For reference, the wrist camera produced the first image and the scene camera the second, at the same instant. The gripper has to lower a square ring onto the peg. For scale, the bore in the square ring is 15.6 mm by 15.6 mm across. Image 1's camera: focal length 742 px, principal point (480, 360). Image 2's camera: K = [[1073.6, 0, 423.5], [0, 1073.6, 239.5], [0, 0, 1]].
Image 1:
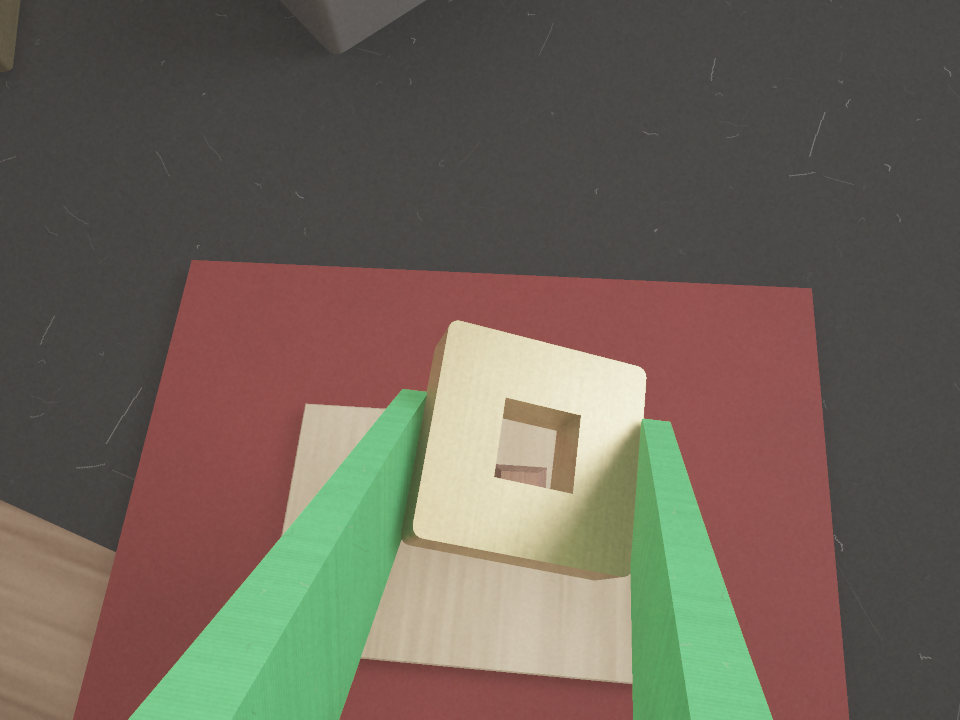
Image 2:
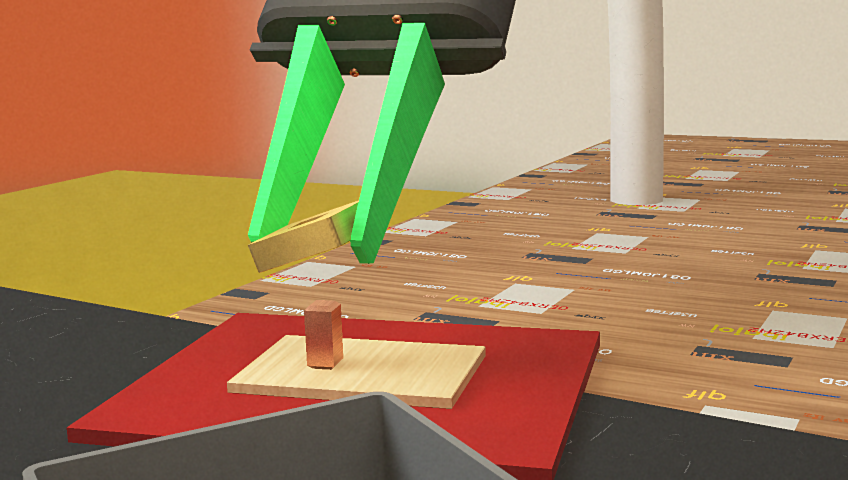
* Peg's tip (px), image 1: (518, 490)
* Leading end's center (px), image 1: (517, 458)
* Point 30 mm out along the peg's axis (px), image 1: (516, 458)
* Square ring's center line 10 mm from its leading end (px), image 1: (533, 448)
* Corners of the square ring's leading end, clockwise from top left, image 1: (435, 341), (619, 386), (602, 582), (397, 543)
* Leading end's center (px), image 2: (318, 248)
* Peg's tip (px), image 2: (322, 302)
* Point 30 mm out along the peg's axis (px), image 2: (318, 237)
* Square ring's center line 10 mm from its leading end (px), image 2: (310, 227)
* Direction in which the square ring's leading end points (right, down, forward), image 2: [0.35, 0.93, 0.11]
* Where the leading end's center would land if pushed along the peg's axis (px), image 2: (321, 303)
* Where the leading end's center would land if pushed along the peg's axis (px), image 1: (519, 485)

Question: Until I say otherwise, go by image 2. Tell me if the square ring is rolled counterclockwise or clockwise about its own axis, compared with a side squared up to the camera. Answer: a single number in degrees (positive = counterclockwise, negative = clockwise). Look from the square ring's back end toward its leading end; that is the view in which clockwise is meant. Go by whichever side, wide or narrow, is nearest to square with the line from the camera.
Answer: -28

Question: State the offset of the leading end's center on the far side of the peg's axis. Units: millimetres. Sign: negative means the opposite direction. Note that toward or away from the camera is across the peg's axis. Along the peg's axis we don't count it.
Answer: -1.1

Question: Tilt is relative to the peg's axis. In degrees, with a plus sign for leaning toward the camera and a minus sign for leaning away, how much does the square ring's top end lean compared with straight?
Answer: -8°

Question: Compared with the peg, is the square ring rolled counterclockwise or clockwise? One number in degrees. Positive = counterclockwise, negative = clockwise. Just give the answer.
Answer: -4

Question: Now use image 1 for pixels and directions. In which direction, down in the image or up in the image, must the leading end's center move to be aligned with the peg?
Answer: Down

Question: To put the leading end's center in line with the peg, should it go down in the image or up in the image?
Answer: Down
